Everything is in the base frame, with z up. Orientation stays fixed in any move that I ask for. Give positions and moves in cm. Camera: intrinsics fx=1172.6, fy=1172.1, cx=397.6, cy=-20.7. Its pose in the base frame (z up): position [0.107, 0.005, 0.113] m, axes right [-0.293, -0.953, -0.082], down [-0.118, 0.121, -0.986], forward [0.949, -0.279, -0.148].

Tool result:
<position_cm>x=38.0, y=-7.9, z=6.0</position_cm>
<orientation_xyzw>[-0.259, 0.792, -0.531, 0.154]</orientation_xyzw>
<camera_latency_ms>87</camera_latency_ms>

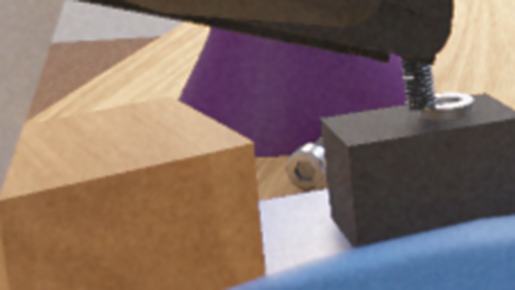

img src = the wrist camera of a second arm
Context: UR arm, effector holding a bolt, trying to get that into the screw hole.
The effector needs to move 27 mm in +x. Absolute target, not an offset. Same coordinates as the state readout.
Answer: x=40.7, y=-7.9, z=6.0
